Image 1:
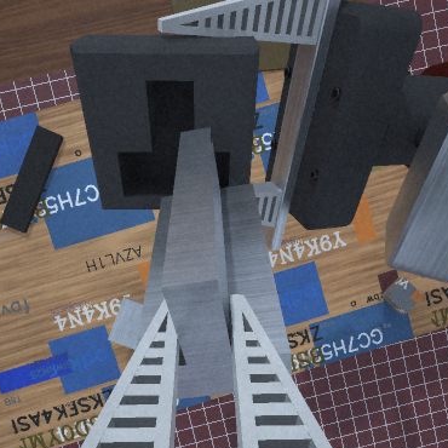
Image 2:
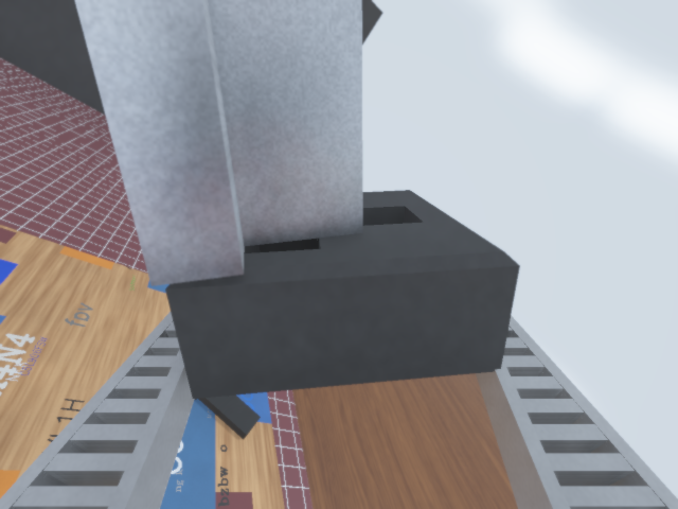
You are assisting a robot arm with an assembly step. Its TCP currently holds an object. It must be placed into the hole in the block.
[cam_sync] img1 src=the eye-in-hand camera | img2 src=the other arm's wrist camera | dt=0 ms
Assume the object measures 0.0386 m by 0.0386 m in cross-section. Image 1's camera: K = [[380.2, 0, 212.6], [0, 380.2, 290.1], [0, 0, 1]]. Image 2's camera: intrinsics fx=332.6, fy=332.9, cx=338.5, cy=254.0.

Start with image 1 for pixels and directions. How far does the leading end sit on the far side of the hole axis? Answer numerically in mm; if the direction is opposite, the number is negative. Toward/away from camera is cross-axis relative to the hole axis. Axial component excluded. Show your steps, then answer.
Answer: Image 1: leading end at (204, 177), hole at (173, 144)
Image 2: leading end at (270, 234), hole at (328, 217)
Let g be the gap along the axis, d the offset away from image 1's camera, and s the offset to the right in image 1
s ≈ 13.1 mm
In image 1 it looks 9.9 mm out along the axis: 0.35 g + 0.93 d - 0.11 s = 9.9
In image 2 it looks -3.2 mm out along the axis: 0.96 g + 0.01 d - 0.27 s = -3.2
Solving: g = 0.2 mm, d = 12.1 mm
Answer: 12.1

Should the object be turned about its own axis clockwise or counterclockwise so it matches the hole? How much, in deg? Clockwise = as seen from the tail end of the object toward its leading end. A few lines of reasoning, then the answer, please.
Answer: Across its leading end, its midline runs from (158, 185) to (251, 170)
Matched to the hole, that would run from (156, 177) to (251, 177)
So it's rolled about 10° counterclockwise
Answer: 10 degrees clockwise

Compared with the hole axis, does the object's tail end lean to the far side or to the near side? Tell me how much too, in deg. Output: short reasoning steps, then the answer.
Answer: Leading end at (204, 177)
50 mm back along its center line: (204, 247)
If it were straight, that would be at (204, 247)
The difference has a component of 0.0 px to the near side
At about 2.69 px/mm, that's 0.0 / 2.69 = 0.0 mm
Its tail end leans asin(0.0 / 50) = 0° that way
Answer: 0 degrees
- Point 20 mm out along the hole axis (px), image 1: (169, 165)
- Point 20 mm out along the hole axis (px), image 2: (325, 134)
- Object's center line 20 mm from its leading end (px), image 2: (259, 137)
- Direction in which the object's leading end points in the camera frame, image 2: [0.03, 0.93, 0.37]
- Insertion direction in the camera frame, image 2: [0.03, 0.93, 0.37]
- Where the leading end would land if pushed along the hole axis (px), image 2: (270, 235)
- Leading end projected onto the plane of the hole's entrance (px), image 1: (204, 177)
